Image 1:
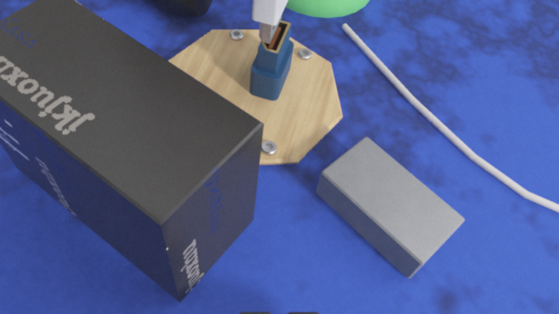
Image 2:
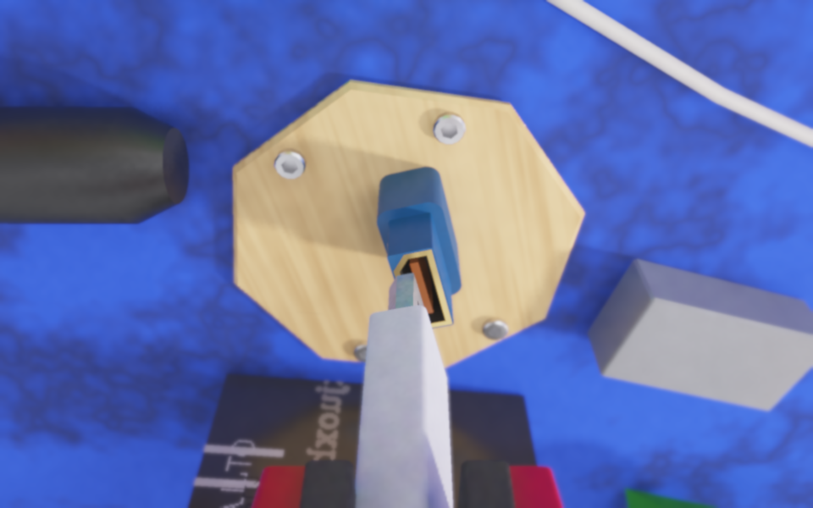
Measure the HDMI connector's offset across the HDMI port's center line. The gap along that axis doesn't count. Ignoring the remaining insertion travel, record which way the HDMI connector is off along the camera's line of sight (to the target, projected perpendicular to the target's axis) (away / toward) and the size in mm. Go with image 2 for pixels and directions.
Away, 1.1 mm
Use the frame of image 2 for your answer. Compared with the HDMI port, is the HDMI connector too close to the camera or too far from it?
Too far
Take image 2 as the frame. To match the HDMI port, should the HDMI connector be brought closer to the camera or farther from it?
Closer
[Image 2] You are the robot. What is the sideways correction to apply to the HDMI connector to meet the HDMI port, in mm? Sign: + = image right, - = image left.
+2.0 mm
